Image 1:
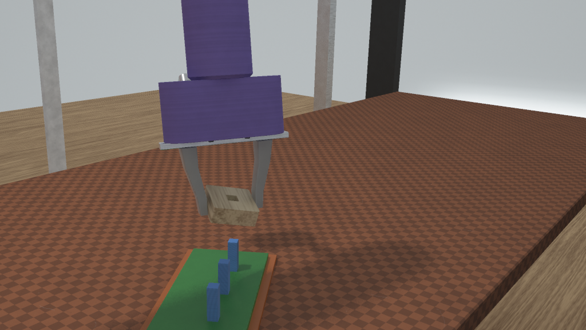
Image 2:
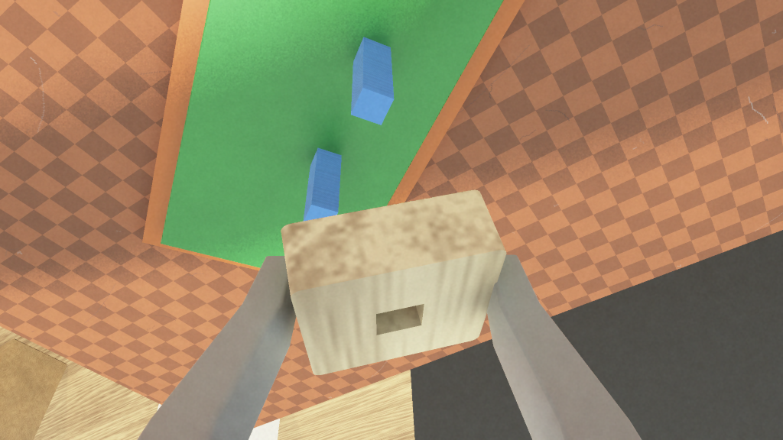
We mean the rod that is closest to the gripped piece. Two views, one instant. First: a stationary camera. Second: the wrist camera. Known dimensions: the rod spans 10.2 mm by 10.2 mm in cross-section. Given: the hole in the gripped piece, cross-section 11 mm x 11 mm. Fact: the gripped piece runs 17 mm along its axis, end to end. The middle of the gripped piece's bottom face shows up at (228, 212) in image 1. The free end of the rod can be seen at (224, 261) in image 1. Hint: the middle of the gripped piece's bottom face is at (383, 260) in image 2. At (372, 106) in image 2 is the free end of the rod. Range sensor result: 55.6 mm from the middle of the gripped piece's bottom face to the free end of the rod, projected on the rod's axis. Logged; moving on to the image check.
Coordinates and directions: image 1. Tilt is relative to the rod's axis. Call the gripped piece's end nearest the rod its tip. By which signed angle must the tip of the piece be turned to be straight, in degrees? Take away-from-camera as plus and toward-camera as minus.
-7°

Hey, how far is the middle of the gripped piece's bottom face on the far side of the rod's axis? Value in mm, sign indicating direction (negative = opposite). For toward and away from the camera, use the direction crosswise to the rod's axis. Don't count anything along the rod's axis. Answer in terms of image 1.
-8.8

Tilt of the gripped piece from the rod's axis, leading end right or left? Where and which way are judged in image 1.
Left

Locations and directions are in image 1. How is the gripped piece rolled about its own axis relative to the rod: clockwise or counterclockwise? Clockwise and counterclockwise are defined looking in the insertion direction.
Counterclockwise

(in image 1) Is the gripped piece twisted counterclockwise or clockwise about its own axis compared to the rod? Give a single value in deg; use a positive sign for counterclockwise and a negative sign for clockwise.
24

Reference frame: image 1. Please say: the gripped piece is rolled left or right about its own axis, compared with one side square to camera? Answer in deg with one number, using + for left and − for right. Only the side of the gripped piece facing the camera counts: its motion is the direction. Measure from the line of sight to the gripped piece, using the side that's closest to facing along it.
-20

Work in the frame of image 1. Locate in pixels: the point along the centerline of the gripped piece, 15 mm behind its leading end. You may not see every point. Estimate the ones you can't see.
(232, 199)

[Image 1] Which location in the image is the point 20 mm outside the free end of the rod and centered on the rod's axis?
(224, 243)

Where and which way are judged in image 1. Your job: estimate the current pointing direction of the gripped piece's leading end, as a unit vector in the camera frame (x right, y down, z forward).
[-0.28, 0.89, 0.37]

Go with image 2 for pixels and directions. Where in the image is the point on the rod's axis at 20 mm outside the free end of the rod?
(372, 144)

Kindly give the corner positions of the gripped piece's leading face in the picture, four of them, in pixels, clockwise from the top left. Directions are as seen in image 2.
(279, 224), (481, 187), (459, 286), (305, 319)

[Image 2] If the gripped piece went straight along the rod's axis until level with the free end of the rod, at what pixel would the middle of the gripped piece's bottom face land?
(380, 132)

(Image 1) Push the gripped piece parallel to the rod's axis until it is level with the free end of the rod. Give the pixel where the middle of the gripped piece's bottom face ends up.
(228, 265)
